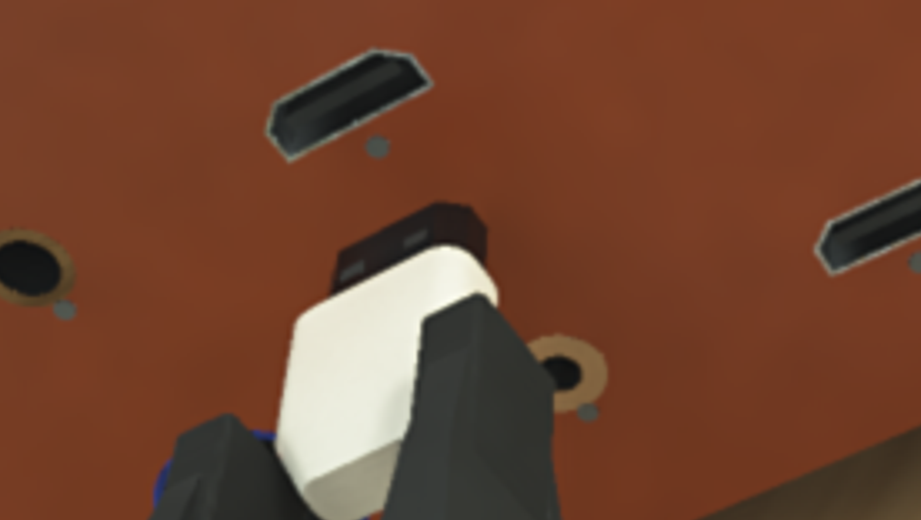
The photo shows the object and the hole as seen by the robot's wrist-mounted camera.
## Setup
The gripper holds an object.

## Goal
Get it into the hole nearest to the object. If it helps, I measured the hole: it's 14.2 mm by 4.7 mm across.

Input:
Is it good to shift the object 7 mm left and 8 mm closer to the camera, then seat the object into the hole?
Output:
Yes. It's already straight, so go ahead.
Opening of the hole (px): (342, 100)
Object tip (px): (402, 243)
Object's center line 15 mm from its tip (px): (390, 356)
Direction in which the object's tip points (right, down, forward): [-0.01, -0.66, 0.75]
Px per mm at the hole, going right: 12.2
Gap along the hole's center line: 7 mm
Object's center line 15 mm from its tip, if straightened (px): (387, 356)
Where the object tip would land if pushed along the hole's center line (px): (409, 192)
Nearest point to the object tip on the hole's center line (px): (332, 149)
